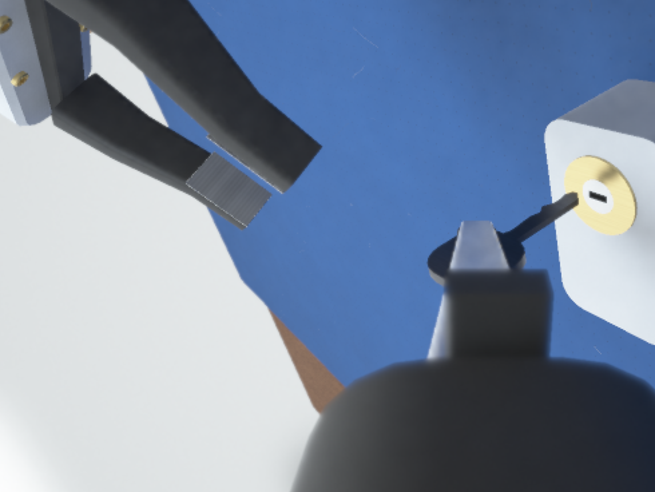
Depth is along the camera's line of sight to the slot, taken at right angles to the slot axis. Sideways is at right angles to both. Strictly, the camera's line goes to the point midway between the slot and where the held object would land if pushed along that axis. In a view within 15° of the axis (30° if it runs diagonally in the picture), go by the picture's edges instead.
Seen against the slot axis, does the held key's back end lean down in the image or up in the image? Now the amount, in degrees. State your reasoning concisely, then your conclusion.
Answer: Leading end at (575, 195)
50 mm back along its center line: (467, 265)
If it were straight, that would be at (468, 268)
The difference has a component of 2.7 px up in the image
At about 3.33 px/mm, that's 2.7 / 3.33 = 0.8 mm
Its back end leans asin(0.8 / 50) = 1° that way, so its leading end points down in the image
=> 1° up
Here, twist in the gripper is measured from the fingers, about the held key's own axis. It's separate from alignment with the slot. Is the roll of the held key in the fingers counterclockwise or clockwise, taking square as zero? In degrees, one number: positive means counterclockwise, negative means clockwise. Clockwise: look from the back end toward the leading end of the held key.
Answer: 0
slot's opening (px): (597, 196)
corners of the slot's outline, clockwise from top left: (588, 190), (606, 196), (607, 203), (589, 197)
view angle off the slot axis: 49°
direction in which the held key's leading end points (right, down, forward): [0.75, -0.44, 0.50]
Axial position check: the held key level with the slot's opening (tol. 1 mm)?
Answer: no
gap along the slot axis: 6.4 mm
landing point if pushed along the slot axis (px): (587, 187)
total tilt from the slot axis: 1°
